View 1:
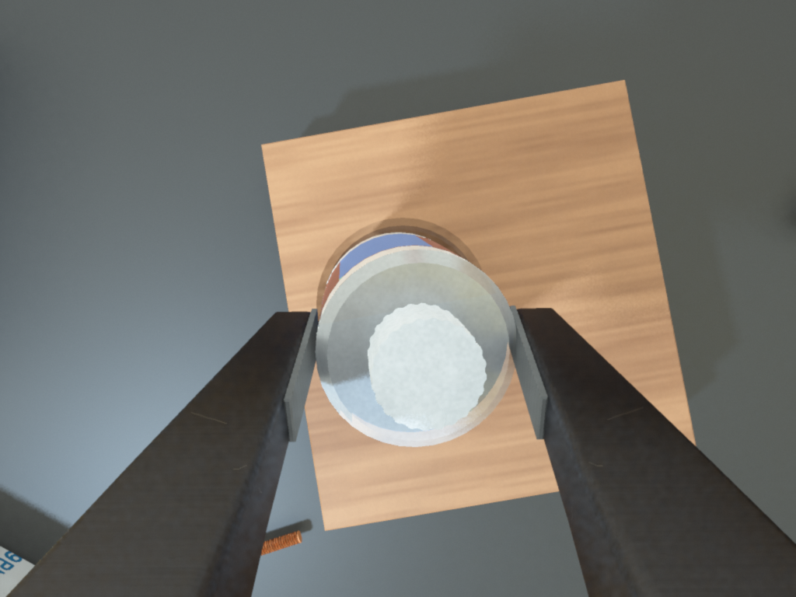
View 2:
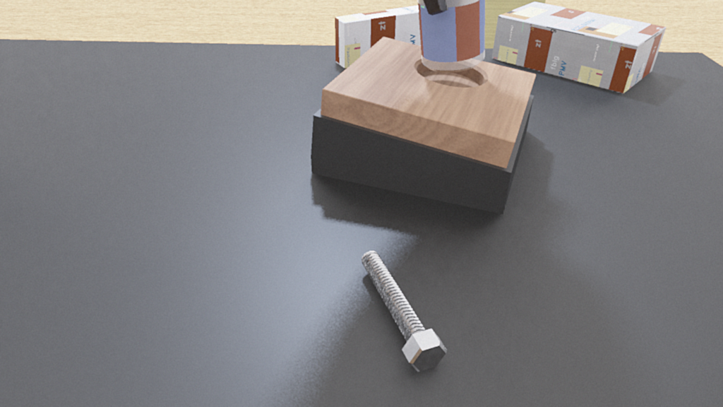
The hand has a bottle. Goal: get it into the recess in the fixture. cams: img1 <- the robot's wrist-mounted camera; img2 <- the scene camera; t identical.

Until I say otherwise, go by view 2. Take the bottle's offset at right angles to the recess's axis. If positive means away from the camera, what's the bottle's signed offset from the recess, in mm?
+1.4 mm
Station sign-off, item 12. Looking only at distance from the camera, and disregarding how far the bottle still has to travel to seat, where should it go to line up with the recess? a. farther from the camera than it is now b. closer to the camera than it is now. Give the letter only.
b
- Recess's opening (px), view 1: (402, 303)
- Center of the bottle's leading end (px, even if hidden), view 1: (397, 305)
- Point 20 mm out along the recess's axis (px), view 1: (401, 300)
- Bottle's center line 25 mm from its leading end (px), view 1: (407, 328)
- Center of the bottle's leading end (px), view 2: (453, 61)
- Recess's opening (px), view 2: (451, 71)
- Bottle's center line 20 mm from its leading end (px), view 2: (451, 26)
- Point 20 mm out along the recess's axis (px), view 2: (458, 36)
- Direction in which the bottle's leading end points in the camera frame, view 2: [0.13, 0.80, 0.58]
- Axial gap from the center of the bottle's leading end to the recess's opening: 5.2 mm
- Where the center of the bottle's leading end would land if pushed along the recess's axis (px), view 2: (451, 70)
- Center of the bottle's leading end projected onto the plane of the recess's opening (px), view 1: (397, 306)
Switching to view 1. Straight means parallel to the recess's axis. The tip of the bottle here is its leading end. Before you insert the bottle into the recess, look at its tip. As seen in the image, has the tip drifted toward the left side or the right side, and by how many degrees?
The left side, 6 degrees
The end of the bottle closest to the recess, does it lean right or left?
It leans left.
